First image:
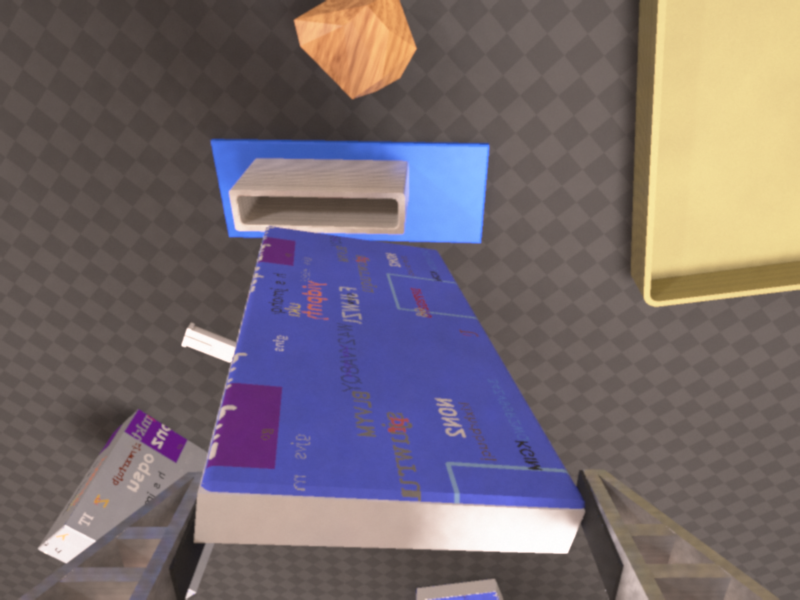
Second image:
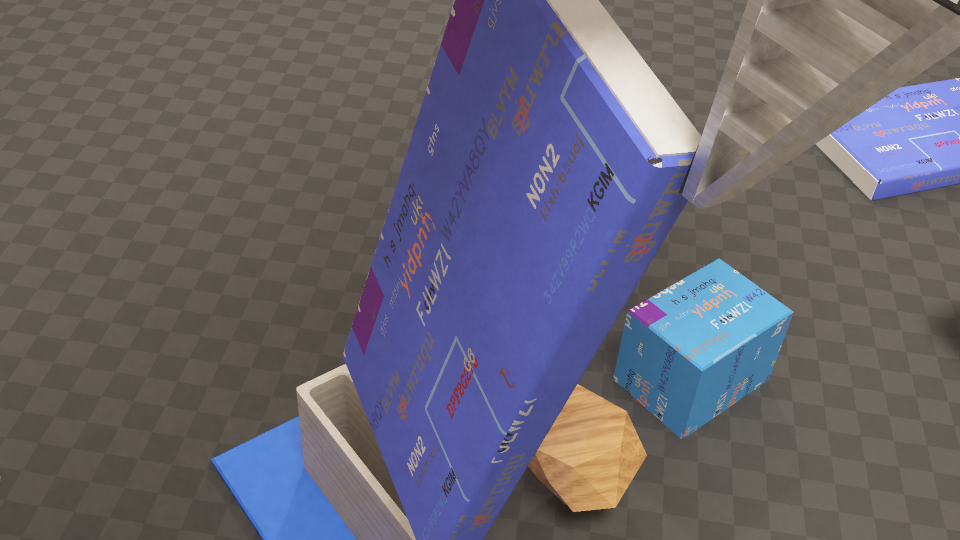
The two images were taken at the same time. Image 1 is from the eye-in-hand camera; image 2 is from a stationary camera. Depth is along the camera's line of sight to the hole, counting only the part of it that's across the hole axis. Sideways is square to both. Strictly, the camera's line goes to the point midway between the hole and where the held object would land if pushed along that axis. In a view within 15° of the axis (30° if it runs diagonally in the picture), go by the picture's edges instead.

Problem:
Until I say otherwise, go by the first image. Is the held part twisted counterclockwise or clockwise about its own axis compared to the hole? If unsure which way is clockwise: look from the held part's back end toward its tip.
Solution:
clockwise
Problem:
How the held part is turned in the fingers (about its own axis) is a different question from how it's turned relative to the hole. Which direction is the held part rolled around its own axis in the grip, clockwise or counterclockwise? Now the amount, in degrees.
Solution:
clockwise, 11 degrees
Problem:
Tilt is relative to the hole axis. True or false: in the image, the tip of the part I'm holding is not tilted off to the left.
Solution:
False
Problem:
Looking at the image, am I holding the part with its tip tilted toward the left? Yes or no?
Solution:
Yes
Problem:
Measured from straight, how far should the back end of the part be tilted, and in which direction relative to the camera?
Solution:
12°, away from the camera
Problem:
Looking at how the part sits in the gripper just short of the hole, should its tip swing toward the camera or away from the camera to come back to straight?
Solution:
Its tip should swing 12° toward the camera.
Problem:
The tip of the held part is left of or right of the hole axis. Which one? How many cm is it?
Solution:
right, 1.6 cm
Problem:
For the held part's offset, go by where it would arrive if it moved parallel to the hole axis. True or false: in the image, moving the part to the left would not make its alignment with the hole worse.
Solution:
True
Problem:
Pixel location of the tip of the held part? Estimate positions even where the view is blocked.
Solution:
[352, 252]
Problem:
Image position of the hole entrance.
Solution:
[317, 212]
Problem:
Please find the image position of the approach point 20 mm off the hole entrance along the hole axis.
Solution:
[307, 237]
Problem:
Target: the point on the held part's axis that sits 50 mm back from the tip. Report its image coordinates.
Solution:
[364, 317]
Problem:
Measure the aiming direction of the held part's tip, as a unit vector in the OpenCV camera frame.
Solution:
[-0.14, -0.42, 0.90]
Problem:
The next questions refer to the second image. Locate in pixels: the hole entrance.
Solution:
[385, 454]
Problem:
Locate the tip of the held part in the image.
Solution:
[402, 452]
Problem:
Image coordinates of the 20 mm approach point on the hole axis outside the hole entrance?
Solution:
[384, 402]
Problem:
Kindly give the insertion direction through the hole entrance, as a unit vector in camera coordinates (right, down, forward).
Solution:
[-0.05, 0.74, 0.67]
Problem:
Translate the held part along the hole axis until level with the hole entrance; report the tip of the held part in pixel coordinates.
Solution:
[402, 505]
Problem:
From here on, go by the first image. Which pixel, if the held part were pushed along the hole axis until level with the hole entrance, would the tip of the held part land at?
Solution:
[360, 225]
